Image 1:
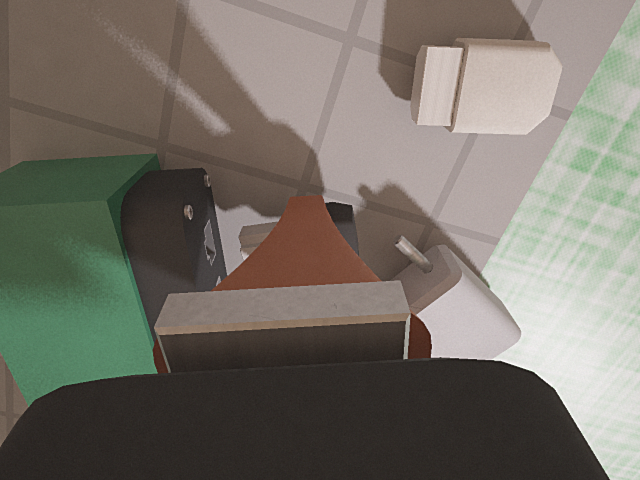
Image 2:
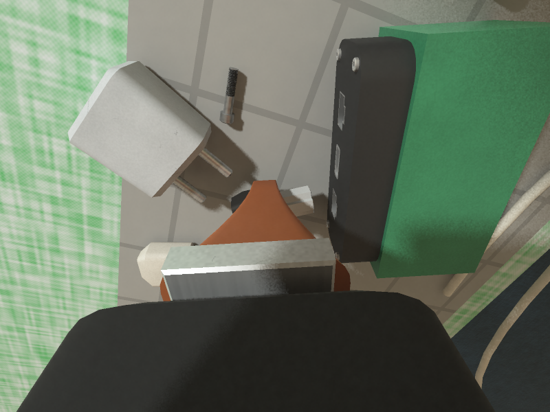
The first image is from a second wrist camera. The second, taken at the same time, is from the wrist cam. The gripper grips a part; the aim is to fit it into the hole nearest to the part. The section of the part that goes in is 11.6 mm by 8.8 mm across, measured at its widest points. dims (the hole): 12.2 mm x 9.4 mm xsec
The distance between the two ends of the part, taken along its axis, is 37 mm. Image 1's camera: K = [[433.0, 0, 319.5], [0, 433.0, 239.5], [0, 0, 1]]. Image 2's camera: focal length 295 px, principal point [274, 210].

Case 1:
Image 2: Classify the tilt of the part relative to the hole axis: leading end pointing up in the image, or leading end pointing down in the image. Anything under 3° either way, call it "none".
Up
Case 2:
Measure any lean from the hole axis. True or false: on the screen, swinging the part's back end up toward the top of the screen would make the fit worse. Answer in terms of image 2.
False
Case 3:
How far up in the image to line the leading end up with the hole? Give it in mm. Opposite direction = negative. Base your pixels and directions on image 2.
-3.0
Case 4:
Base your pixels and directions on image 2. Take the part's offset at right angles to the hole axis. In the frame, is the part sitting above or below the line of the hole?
Above
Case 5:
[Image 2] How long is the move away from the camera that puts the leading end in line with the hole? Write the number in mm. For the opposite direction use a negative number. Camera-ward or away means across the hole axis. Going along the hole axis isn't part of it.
0.6
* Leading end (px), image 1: [244, 246]
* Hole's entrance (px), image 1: [210, 242]
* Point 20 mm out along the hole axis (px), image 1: [271, 238]
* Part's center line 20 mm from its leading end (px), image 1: [303, 238]
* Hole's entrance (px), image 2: [333, 204]
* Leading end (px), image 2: [311, 199]
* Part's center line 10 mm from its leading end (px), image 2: [290, 203]
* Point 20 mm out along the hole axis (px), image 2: [292, 206]
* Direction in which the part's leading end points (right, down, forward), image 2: [0.98, -0.21, 0.00]
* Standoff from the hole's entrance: 10.8 mm
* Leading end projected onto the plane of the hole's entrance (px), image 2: [333, 197]
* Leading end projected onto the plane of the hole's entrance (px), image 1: [212, 248]
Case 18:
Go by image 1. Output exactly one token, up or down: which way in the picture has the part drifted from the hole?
down
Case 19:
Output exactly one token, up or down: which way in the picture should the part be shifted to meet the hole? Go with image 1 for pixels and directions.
up
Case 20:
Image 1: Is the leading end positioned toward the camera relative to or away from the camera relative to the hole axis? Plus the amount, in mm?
Away, 2.3 mm
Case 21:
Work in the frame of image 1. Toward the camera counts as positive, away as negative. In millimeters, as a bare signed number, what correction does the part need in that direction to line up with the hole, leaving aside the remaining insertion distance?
2.3
